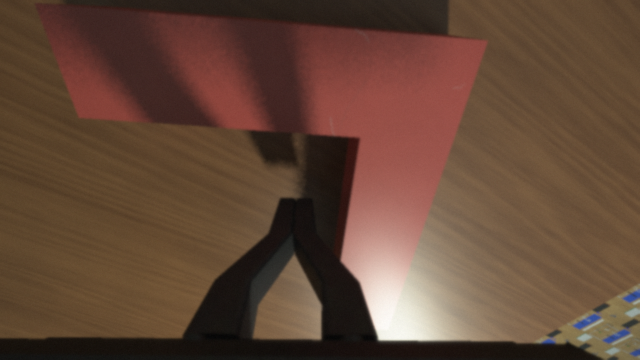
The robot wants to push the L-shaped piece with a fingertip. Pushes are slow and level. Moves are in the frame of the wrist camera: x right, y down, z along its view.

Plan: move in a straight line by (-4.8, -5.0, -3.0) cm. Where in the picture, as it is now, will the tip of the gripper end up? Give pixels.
(139, 63)

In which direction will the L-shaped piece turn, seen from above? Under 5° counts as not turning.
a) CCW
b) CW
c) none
b
